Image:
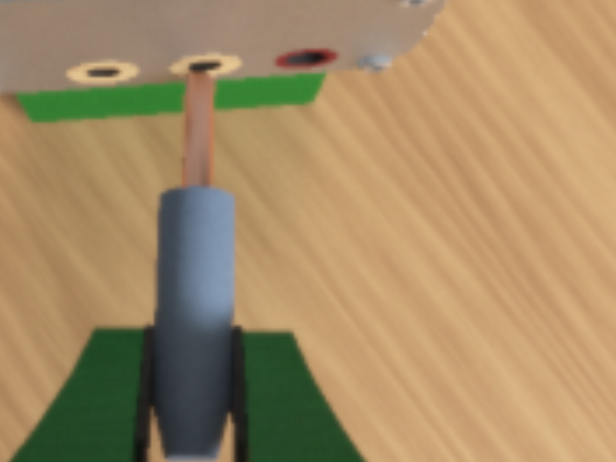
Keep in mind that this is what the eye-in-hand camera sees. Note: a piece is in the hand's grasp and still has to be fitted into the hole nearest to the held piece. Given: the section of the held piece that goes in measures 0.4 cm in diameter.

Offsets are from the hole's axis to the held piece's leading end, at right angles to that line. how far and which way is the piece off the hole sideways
1 mm left

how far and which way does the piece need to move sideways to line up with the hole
1 mm right

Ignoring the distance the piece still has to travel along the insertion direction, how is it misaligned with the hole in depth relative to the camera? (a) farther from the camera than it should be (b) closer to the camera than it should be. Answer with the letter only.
a

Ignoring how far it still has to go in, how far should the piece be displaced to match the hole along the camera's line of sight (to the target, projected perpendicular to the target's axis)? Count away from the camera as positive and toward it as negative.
-3 mm

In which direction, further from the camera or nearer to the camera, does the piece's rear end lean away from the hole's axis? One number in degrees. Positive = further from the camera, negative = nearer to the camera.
-10

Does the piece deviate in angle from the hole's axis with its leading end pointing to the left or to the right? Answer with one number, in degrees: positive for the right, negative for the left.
6

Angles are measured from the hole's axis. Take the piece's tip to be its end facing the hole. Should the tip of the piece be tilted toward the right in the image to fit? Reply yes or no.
no
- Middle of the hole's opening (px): x=205, y=65
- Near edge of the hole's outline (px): x=204, y=60
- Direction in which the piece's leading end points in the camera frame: [0.01, -0.95, 0.30]
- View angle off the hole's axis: 74°
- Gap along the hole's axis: 0 mm
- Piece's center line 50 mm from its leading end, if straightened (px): x=231, y=446
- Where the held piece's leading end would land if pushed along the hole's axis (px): x=199, y=71
